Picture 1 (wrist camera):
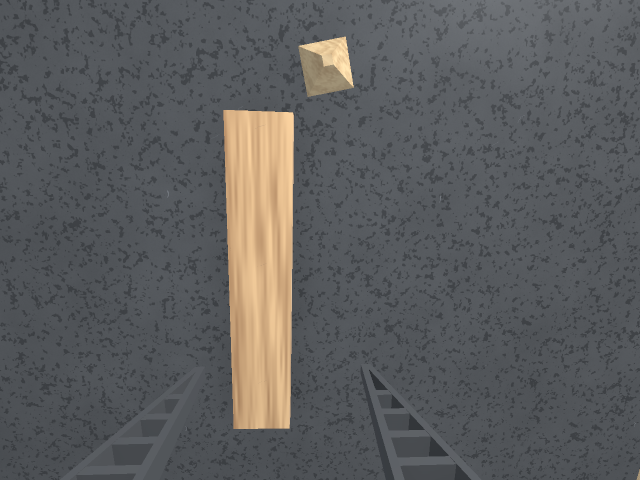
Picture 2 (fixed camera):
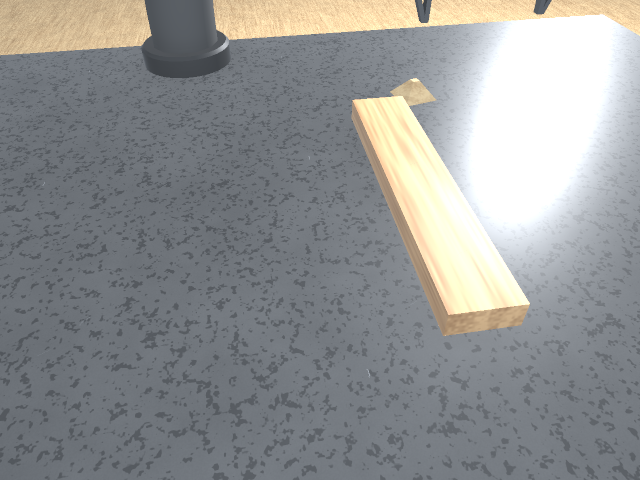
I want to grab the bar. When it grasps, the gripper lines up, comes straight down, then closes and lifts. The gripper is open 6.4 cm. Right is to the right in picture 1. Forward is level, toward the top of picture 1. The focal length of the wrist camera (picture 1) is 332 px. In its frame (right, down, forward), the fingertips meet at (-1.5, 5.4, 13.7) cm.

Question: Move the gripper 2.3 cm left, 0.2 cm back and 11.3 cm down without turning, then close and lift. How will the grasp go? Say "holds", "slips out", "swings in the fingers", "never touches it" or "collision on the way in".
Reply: holds
